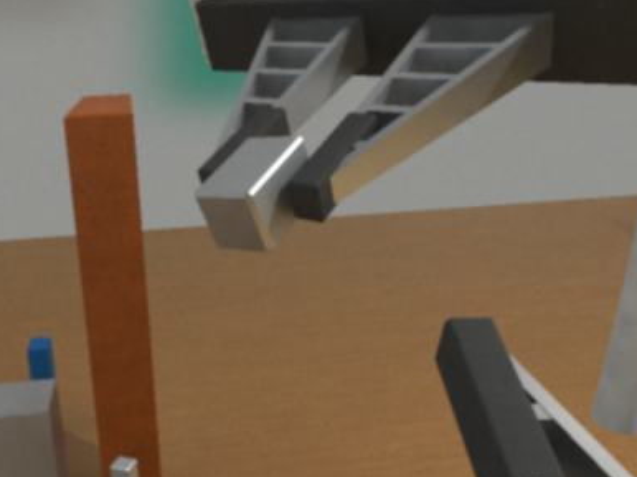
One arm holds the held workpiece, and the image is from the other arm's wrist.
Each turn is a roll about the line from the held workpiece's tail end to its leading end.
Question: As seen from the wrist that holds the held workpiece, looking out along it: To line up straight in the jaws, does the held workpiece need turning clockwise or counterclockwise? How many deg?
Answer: counterclockwise, 8°

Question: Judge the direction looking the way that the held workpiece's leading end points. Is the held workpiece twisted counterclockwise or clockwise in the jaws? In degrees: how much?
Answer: clockwise, 8°

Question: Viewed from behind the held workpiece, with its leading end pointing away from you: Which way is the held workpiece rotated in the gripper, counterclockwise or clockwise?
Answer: clockwise
